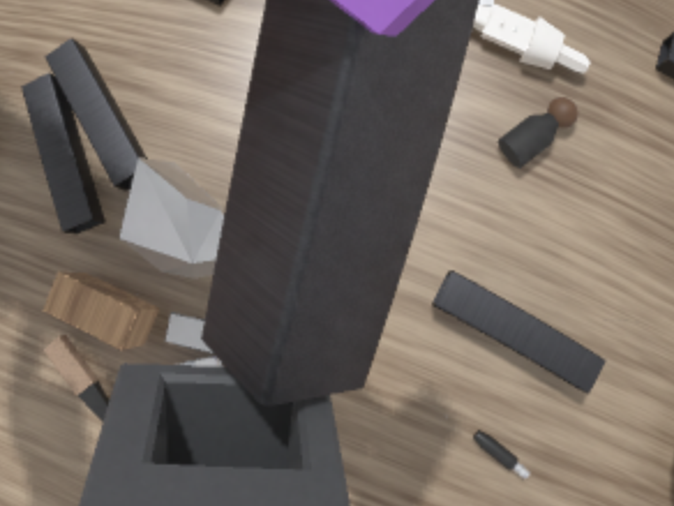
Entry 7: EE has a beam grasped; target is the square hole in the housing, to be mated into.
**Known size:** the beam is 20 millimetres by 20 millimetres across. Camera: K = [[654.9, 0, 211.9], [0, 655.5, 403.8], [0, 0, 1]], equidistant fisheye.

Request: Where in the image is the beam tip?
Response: (282, 361)

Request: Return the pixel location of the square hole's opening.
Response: (228, 417)

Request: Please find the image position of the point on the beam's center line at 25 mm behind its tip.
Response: (320, 212)

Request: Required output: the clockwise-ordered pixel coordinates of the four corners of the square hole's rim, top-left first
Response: (165, 376), (295, 381), (304, 465), (150, 458)

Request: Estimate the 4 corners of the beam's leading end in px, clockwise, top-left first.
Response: (197, 336), (297, 324), (368, 387), (262, 407)

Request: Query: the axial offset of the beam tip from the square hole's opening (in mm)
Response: 3

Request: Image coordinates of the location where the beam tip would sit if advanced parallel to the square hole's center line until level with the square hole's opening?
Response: (280, 378)

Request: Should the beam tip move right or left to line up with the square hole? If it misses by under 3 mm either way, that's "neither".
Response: left

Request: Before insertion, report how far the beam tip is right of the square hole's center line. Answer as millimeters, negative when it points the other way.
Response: +8

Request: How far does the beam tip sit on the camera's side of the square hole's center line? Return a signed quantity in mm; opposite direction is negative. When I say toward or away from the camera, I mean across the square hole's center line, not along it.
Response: -12

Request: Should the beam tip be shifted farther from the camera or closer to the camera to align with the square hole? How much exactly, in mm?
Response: 12 mm closer

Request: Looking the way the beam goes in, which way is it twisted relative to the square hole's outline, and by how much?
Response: Counterclockwise, 31°
